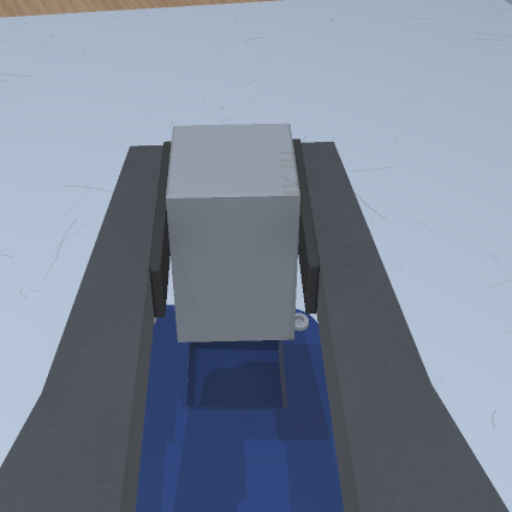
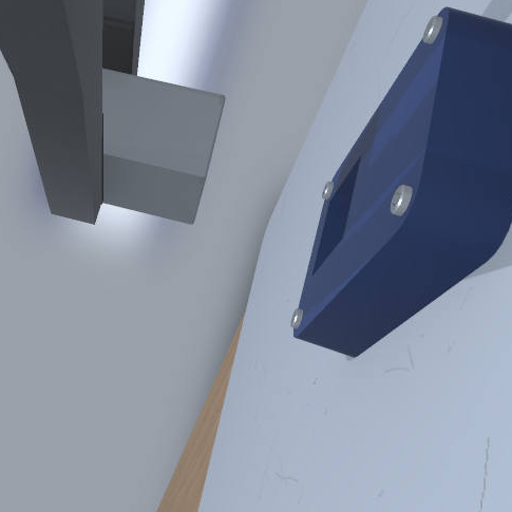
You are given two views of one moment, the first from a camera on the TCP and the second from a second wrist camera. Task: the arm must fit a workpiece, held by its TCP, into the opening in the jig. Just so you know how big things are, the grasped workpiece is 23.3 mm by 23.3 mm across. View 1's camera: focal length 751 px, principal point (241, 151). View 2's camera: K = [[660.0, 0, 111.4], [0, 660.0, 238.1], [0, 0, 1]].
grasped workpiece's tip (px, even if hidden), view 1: (235, 300)
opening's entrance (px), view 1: (236, 365)
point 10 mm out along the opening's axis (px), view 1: (238, 338)
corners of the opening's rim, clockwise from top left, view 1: (190, 327), (281, 329), (287, 407), (186, 405)
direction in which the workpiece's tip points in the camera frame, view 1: [0.01, 0.83, 0.56]
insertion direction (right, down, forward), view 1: [-0.06, 0.82, 0.57]
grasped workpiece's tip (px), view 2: (209, 162)
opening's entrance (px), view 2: (335, 218)
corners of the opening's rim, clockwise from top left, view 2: (361, 154), (342, 238), (311, 277), (329, 201)
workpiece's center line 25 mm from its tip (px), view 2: (110, 139)
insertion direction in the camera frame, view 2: [0.94, 0.31, -0.12]
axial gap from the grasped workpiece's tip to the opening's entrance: 0.0346 m
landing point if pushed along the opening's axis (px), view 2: (349, 205)
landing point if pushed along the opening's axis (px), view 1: (226, 402)
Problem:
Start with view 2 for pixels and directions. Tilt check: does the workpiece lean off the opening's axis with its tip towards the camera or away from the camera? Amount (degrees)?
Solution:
away, 2°
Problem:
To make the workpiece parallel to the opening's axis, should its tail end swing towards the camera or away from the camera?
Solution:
away
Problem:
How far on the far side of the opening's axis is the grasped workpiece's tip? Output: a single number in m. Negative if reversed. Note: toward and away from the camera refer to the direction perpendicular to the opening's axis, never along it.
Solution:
-0.0107
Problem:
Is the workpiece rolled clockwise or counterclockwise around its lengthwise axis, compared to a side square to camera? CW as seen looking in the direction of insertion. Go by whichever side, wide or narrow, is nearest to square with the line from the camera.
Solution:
counterclockwise
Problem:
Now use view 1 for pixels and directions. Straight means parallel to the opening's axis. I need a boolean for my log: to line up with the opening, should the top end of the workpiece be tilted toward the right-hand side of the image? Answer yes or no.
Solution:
yes
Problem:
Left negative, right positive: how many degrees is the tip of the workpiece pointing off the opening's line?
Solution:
4°
